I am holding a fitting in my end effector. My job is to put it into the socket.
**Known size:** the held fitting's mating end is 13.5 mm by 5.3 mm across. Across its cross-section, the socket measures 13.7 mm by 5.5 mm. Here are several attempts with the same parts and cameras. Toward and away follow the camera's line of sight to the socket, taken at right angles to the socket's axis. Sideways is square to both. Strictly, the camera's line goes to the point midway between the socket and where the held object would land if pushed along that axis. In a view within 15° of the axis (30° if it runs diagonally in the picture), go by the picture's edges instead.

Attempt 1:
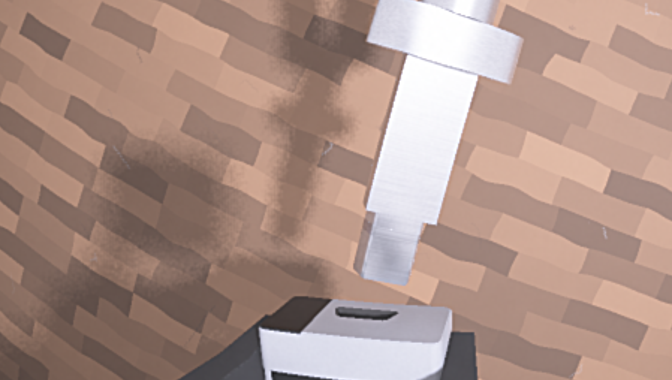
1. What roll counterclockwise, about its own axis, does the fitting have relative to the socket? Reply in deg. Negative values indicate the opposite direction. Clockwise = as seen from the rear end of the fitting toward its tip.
22
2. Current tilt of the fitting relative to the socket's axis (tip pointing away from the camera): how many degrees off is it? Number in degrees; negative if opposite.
4
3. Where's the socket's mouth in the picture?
[364, 313]

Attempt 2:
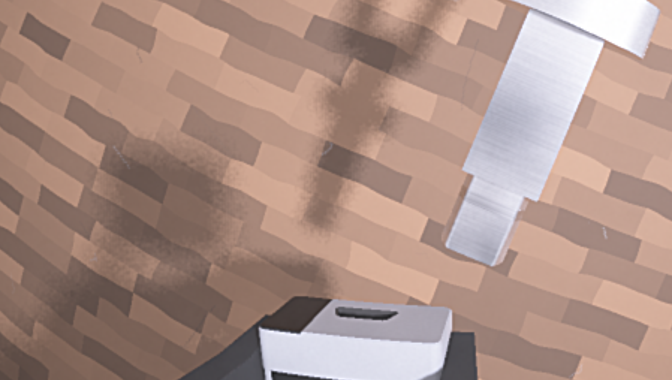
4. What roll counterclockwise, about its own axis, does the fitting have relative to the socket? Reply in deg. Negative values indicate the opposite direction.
0
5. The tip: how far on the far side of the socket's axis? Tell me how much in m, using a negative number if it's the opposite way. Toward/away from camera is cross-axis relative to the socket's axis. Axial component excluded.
-0.0135
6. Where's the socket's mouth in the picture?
[364, 313]

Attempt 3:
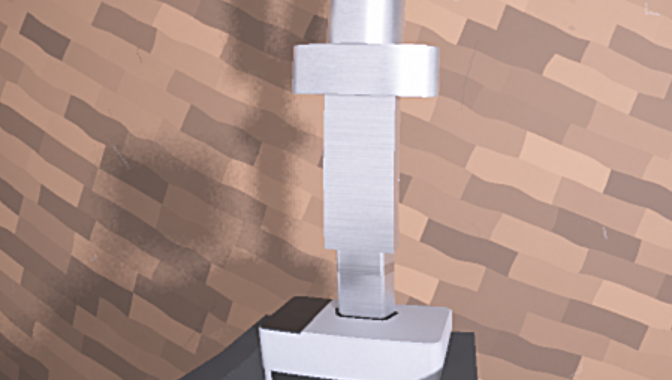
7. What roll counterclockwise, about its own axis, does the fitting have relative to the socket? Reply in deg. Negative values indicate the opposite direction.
0
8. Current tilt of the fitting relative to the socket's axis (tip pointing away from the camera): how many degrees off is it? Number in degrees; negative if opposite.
0
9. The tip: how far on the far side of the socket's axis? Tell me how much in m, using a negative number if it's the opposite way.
0.0000
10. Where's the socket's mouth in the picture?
[364, 313]

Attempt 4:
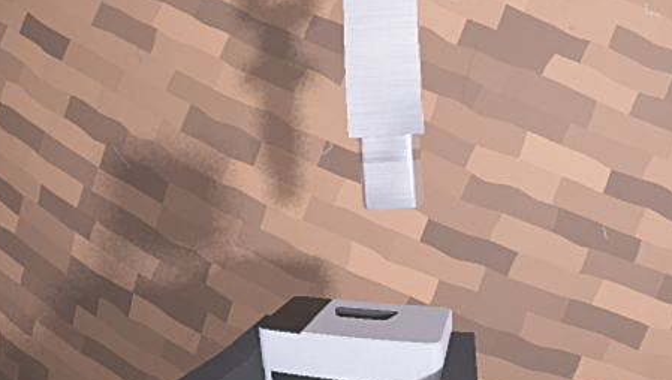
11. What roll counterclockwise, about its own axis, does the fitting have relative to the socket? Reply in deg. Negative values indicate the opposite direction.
6
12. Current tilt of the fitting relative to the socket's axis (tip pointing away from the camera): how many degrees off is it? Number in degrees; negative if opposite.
-3
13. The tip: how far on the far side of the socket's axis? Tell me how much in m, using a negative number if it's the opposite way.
-0.0039
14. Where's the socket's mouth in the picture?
[364, 313]

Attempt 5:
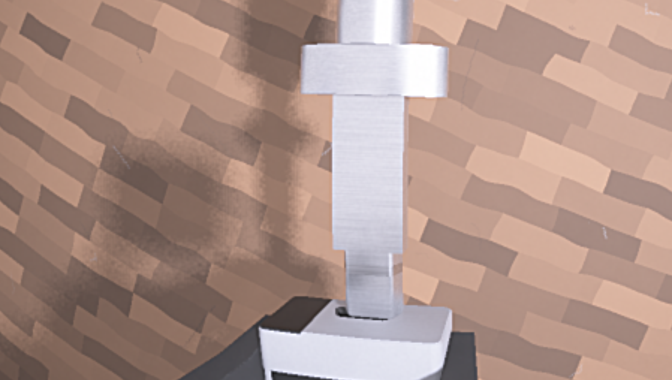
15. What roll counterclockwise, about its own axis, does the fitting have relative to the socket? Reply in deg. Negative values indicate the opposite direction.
0
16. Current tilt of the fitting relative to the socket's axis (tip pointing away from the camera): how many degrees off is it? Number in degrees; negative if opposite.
0
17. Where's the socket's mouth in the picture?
[364, 313]

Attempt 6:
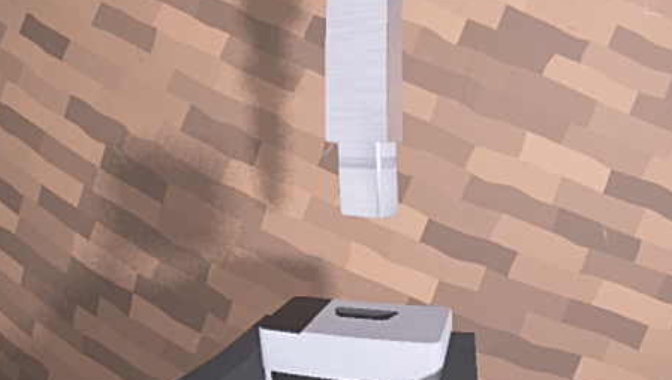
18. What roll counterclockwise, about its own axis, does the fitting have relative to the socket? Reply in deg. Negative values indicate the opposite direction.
-20
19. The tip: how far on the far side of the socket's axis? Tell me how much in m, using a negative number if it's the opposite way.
-0.0046
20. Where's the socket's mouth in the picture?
[364, 313]

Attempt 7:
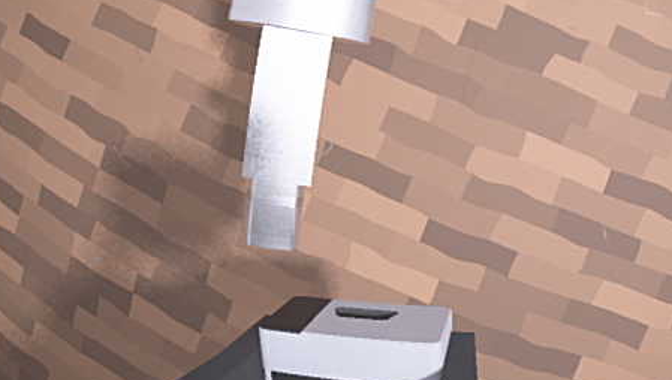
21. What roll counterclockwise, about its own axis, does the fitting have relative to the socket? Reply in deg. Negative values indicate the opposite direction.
21
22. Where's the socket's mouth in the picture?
[364, 313]

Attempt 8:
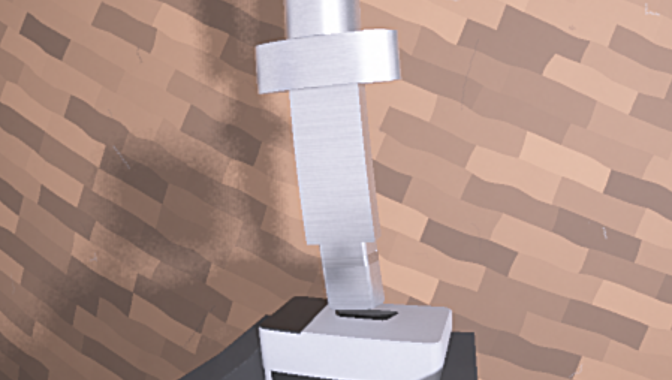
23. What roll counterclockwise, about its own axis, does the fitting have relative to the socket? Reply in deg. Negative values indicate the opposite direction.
0
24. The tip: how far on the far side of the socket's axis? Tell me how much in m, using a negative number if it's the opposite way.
-0.0003
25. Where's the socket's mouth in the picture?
[364, 313]
